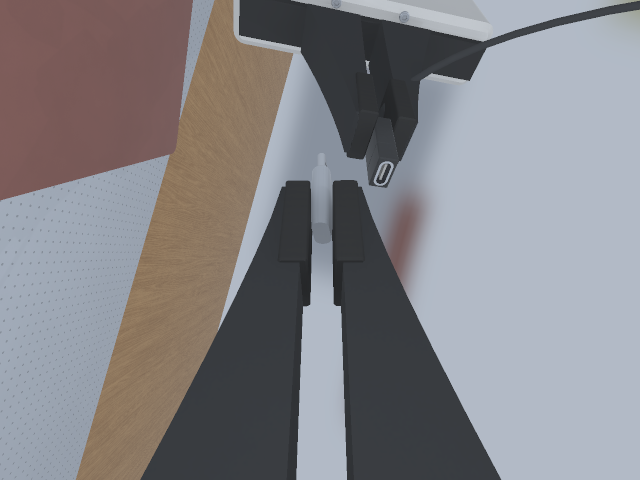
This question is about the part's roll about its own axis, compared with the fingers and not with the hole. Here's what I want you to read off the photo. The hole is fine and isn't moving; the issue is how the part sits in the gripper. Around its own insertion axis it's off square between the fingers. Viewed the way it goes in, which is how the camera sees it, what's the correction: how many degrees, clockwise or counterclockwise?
7.6 degrees clockwise
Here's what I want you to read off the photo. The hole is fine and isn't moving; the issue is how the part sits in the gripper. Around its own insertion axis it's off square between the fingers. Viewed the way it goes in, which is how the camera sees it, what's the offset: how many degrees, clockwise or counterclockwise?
7.6 degrees counterclockwise
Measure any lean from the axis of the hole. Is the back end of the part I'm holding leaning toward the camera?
No.
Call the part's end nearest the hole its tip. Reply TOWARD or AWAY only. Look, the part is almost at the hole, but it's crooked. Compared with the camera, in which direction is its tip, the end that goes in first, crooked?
TOWARD
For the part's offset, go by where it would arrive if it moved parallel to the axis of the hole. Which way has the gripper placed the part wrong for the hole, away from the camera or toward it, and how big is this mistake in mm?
Toward the camera, 8 mm.
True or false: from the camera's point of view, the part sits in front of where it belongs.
True
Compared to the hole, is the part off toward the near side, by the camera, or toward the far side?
Toward the near side, 8 mm.
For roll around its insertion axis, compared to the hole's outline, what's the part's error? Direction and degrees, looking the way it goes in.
Counterclockwise 18.8°
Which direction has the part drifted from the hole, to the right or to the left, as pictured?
It has drifted to the left.
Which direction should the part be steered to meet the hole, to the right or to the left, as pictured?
It should be steered to the right.
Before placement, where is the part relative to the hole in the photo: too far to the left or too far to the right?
It's too far to the left.
